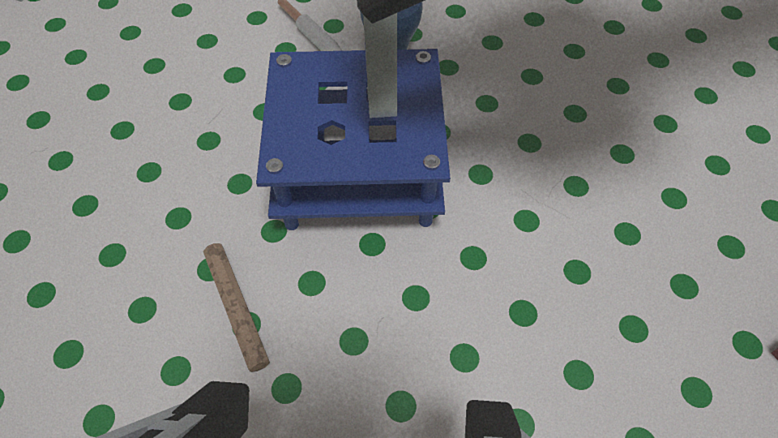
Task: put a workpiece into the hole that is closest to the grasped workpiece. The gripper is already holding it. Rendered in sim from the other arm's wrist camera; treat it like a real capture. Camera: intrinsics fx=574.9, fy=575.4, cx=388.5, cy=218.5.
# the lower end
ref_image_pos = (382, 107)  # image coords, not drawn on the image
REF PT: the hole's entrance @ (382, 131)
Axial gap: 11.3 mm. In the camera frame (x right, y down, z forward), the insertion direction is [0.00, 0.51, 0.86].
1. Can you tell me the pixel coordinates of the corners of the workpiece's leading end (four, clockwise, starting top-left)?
(367, 98), (394, 97), (397, 116), (369, 117)

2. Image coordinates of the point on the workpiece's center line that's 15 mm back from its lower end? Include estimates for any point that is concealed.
(381, 68)

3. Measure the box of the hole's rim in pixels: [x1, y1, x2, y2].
[368, 120, 396, 142]

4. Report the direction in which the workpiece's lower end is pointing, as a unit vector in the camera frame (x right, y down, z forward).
[0.01, 0.58, 0.82]

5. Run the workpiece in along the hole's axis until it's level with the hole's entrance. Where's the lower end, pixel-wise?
(382, 130)

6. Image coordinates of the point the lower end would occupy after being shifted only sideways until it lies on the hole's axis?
(382, 107)

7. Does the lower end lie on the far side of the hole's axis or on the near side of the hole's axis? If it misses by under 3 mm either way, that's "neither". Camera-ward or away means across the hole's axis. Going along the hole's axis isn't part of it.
neither

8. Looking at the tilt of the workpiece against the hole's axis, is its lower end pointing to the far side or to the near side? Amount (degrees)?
4.9° to the near side

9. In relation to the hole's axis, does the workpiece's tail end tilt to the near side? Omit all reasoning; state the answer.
no
